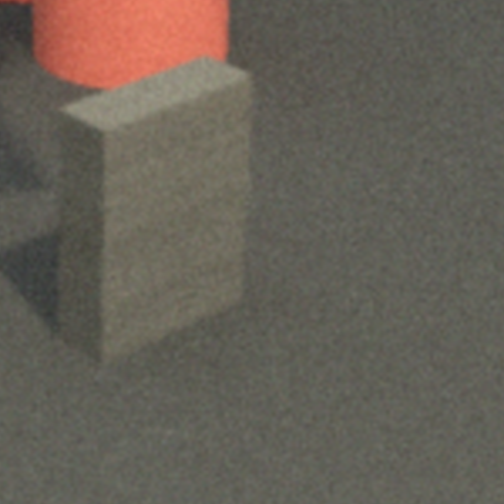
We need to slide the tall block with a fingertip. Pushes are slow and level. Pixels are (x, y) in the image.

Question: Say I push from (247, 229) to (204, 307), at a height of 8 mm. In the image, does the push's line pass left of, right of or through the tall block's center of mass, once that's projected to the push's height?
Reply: Right of it

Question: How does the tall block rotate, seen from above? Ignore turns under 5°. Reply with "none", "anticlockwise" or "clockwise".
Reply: clockwise
